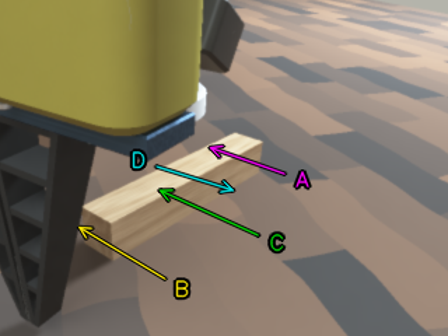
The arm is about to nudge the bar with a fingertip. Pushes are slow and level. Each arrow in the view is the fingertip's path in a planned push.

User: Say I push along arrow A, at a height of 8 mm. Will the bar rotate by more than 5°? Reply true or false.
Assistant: true
